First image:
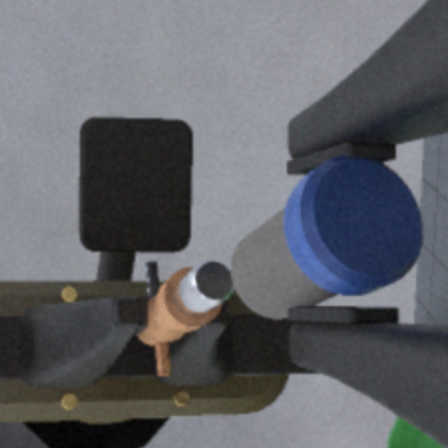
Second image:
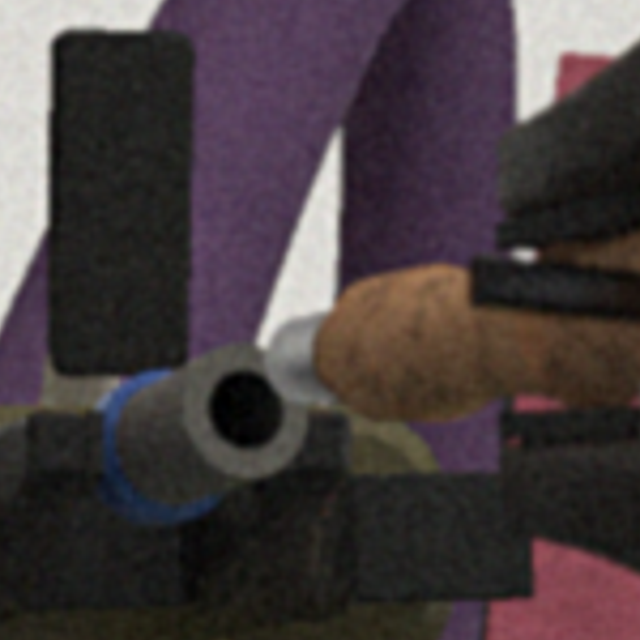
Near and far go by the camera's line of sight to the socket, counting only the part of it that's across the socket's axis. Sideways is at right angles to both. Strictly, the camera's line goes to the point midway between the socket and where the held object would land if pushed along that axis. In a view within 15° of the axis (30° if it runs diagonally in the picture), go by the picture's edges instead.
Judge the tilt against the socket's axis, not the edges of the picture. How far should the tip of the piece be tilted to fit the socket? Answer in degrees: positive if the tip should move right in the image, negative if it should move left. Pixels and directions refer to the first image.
+9°
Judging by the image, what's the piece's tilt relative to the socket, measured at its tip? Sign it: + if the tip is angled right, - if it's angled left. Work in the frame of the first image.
-9°
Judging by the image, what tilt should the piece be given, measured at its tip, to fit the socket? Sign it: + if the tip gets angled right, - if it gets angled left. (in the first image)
9°
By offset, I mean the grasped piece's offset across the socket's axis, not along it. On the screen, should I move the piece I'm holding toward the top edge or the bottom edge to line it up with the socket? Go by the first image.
bottom
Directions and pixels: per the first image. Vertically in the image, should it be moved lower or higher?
Lower
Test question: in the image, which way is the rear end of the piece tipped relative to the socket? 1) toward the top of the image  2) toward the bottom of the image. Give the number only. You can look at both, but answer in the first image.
1
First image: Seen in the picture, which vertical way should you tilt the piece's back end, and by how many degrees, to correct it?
Down, 5°
